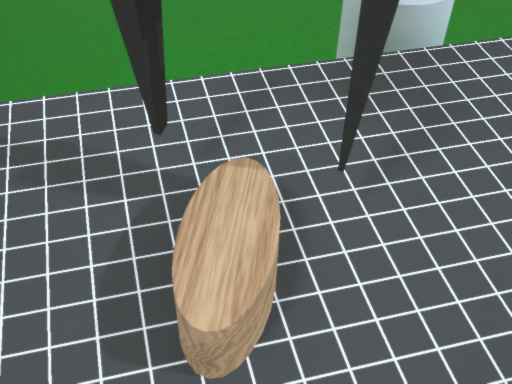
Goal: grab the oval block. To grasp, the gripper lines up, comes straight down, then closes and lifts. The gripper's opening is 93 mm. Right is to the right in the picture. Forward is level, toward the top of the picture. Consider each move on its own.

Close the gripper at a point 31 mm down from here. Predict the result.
A finger catches its edge, and pushes it aside.

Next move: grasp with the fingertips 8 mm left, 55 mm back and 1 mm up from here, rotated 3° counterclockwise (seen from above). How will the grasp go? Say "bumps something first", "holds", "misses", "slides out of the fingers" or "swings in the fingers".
misses

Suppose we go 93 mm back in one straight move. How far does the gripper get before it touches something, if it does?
All the way
